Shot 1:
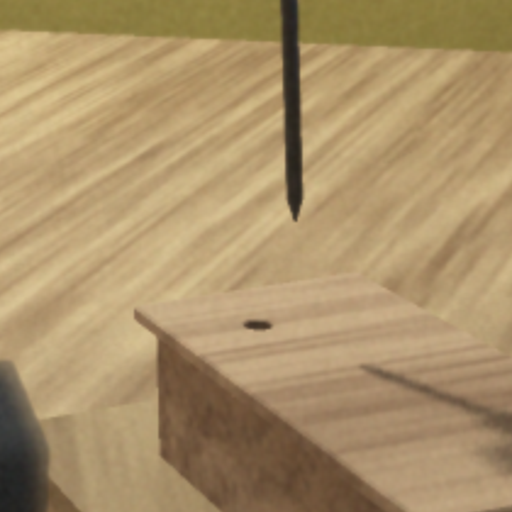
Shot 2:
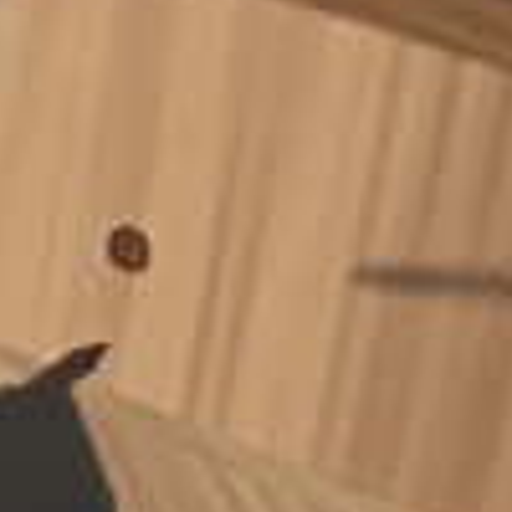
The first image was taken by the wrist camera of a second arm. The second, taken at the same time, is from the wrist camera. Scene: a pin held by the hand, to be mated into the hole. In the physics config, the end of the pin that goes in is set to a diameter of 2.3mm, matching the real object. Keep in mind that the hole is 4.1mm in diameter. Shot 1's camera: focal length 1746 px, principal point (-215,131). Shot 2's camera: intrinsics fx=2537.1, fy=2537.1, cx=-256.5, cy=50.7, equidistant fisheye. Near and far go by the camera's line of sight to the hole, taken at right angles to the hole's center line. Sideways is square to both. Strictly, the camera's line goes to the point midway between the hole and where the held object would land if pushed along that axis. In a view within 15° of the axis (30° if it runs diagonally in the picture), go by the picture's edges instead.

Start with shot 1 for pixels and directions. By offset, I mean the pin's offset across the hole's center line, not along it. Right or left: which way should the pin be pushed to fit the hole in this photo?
It should be pushed to the left.

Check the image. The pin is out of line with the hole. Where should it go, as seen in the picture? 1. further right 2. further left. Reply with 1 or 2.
2

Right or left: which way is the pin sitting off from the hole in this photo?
right

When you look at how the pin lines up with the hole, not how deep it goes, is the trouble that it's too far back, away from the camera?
No
